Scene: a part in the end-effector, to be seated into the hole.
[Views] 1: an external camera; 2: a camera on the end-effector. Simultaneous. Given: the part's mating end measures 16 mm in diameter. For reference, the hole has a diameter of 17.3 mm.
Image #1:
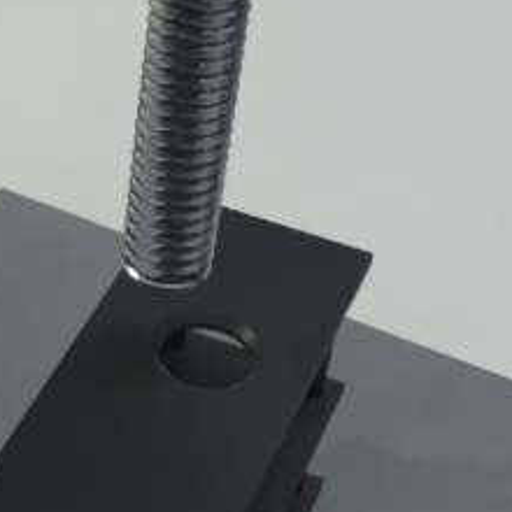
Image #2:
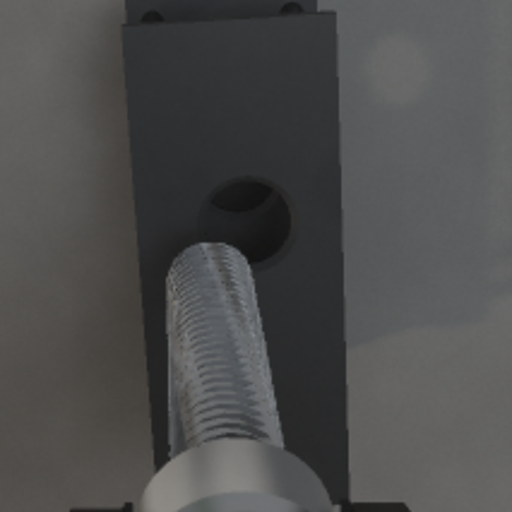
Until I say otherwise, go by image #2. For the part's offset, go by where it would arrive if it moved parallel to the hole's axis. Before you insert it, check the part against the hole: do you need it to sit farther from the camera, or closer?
Closer

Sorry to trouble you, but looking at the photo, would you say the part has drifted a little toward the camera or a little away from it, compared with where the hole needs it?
away

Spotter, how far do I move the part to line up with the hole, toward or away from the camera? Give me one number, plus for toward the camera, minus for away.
+2.9 mm

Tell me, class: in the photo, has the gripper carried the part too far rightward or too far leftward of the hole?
It has carried it too far leftward.
